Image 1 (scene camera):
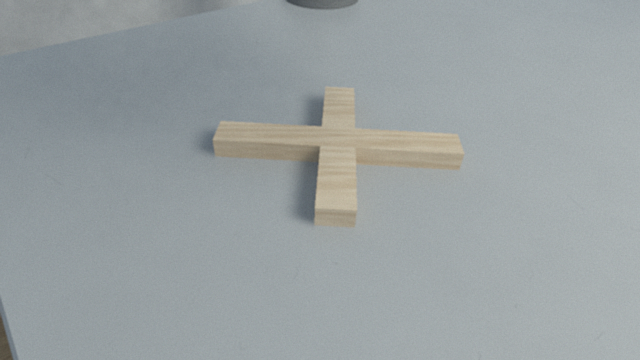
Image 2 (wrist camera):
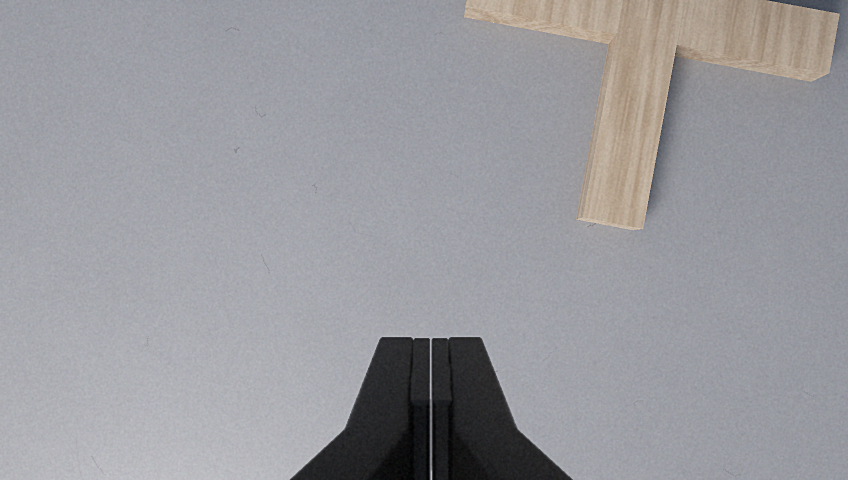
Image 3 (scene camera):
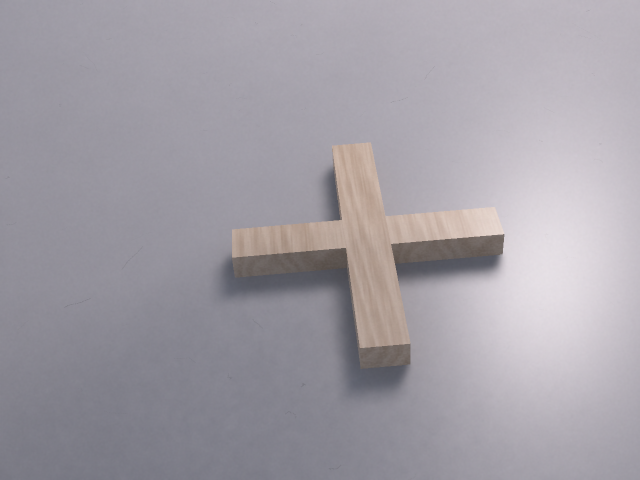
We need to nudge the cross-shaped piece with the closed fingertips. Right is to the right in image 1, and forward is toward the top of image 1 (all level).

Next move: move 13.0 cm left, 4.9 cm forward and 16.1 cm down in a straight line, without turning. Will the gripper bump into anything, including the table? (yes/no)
yes
